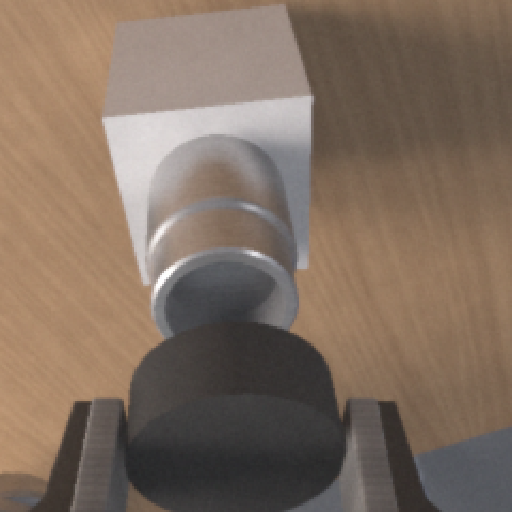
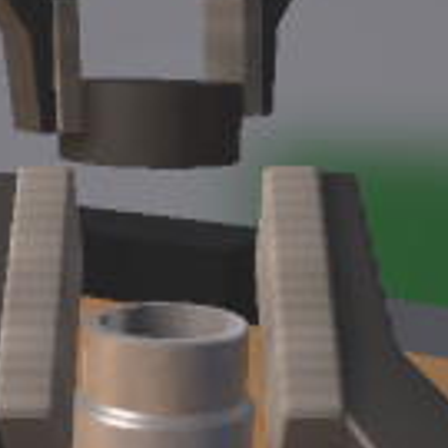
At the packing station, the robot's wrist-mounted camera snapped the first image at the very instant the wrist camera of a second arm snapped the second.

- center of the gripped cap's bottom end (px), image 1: [231, 395]
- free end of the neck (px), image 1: [225, 311]
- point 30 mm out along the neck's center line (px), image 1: [231, 393]
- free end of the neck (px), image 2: [167, 320]
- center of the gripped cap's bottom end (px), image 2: [149, 158]
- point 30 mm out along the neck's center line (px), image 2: [170, 200]
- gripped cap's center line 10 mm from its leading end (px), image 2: [150, 118]
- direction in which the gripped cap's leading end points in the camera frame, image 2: [-0.03, 0.99, 0.15]
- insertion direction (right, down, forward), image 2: [-0.03, 0.99, 0.15]
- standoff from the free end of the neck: 39.2 mm
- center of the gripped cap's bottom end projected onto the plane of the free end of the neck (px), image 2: [145, 312]
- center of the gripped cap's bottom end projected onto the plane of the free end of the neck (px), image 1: [223, 283]
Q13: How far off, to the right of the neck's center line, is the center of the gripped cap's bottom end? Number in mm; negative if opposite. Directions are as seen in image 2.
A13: -5.6
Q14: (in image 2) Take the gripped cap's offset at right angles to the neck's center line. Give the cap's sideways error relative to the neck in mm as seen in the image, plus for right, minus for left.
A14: -5.6 mm
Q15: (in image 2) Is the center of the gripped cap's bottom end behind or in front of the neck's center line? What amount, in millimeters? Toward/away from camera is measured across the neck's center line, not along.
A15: behind, 8.2 mm
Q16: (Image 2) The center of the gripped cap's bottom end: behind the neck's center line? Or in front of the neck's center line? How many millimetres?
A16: behind, 8.2 mm
